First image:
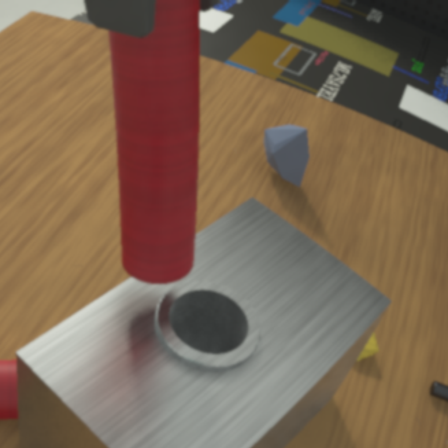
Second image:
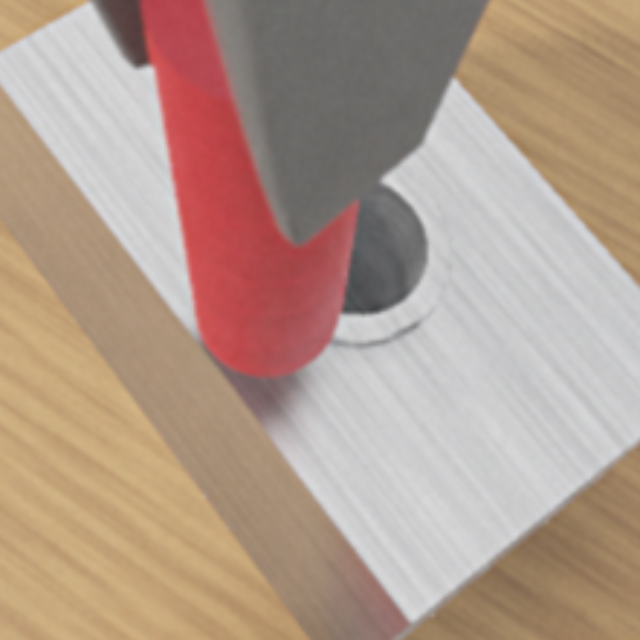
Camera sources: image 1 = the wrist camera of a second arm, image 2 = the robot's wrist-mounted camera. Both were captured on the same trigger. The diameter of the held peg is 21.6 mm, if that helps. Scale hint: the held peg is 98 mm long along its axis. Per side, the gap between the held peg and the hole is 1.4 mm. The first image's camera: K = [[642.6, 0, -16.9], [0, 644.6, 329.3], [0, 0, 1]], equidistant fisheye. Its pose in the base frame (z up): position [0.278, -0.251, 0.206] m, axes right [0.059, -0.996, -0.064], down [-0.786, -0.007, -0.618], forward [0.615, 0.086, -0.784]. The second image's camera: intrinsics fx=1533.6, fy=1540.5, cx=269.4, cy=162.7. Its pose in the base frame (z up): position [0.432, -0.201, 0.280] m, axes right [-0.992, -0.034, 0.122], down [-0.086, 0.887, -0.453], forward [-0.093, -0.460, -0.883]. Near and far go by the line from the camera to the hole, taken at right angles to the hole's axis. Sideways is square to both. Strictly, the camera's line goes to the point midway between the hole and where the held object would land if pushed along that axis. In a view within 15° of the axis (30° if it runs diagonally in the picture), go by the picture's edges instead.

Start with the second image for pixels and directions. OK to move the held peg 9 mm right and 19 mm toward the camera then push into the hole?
Not yet. That move goes the wrong way. Tilt the held peg's top 5° right and 8° away from the camera, pivoting on its leading end. Move the held peg 9 mm right and 19 mm away from the camera. Then guide it straight in.
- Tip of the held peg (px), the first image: (157, 260)
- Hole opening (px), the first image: (209, 320)
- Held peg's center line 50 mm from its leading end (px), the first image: (156, 104)
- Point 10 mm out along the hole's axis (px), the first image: (216, 298)
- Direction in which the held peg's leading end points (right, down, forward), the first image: [0.16, 0.70, 0.69]
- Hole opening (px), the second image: (352, 243)
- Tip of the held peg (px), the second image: (267, 304)
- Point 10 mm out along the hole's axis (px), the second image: (363, 216)
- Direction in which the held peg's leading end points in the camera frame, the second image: [0.00, 0.36, 0.93]
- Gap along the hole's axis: 10 mm
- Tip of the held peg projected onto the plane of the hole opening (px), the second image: (259, 329)
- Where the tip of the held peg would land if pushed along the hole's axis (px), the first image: (153, 283)
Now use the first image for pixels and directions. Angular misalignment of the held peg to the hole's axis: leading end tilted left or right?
Right
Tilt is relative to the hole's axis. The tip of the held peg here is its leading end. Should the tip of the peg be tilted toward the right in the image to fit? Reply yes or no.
no
